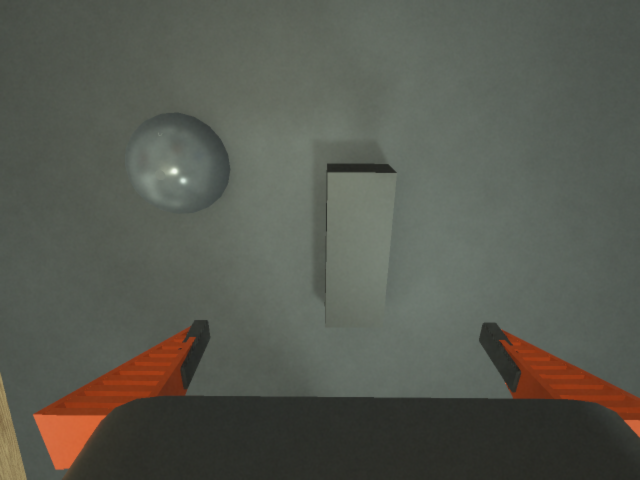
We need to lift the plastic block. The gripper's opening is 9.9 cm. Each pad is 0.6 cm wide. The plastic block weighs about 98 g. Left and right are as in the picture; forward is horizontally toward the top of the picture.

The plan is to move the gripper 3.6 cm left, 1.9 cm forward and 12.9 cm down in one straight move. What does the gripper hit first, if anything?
The plastic block
